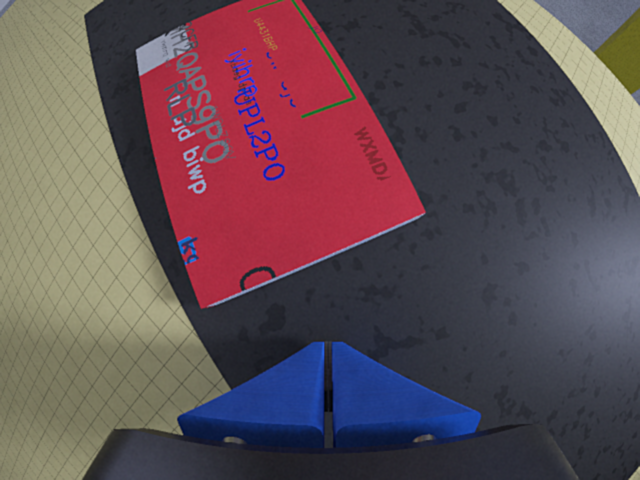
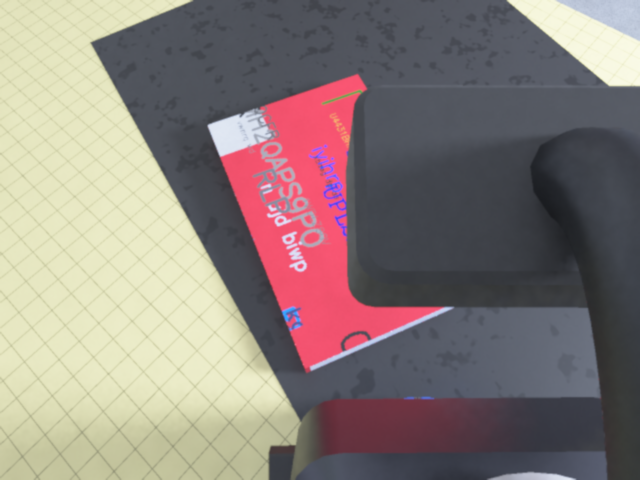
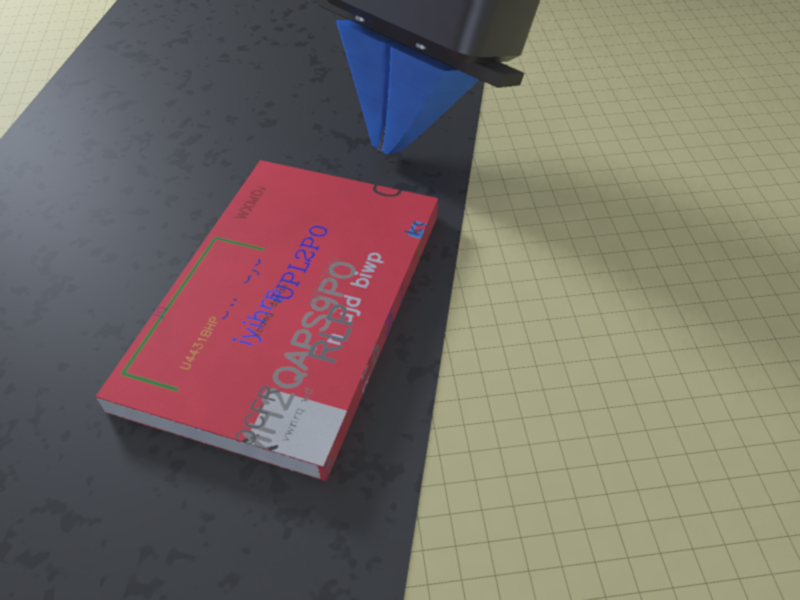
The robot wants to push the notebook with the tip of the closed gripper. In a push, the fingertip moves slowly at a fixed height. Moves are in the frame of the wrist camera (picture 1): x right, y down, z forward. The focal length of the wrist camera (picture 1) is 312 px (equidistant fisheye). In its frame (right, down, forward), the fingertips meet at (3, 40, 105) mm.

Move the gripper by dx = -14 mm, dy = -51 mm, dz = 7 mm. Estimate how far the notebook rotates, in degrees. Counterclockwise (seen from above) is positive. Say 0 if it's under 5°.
0

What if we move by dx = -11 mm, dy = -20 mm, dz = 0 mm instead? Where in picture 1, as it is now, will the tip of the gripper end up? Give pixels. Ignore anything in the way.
(295, 296)

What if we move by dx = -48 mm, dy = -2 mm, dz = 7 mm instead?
(203, 335)
